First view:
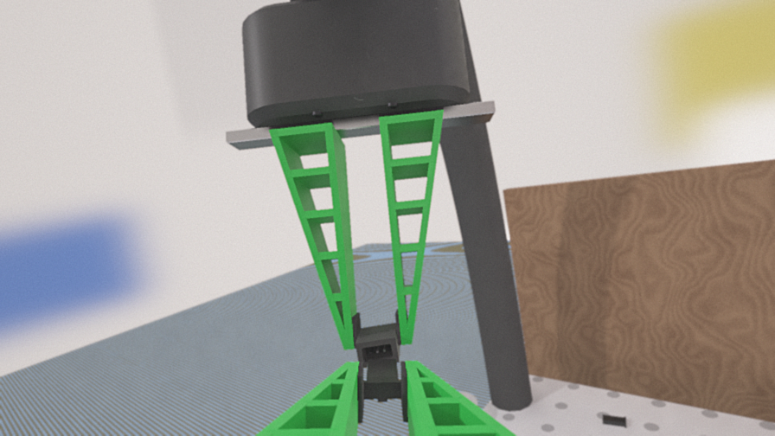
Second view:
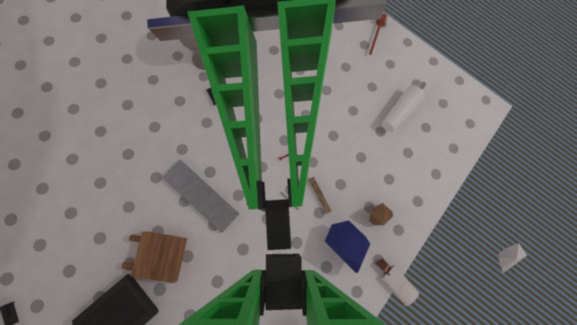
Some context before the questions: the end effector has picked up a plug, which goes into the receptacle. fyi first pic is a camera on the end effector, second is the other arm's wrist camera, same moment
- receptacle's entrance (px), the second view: (283, 255)
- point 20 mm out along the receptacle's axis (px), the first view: (373, 371)
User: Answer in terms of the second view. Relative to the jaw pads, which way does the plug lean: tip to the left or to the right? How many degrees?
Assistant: 0 deg
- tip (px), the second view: (279, 248)
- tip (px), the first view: (382, 365)
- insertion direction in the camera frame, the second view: [0.00, 0.99, -0.12]
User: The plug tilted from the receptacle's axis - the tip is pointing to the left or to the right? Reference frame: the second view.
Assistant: right
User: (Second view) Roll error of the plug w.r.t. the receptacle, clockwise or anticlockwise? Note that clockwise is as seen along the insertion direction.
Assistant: clockwise
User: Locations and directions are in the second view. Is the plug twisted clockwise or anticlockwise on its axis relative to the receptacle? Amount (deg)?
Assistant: 9 deg clockwise
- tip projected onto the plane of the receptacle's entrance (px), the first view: (382, 363)
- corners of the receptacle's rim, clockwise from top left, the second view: (270, 254), (295, 254), (296, 256), (270, 256)
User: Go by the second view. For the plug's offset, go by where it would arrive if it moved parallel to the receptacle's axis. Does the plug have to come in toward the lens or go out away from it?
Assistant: in
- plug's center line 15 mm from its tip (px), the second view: (277, 219)
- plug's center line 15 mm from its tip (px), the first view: (382, 379)
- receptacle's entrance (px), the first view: (377, 353)
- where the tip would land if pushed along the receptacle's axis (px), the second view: (279, 254)
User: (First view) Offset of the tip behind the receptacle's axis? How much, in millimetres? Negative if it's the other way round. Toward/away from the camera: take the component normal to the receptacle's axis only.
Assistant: 3.8
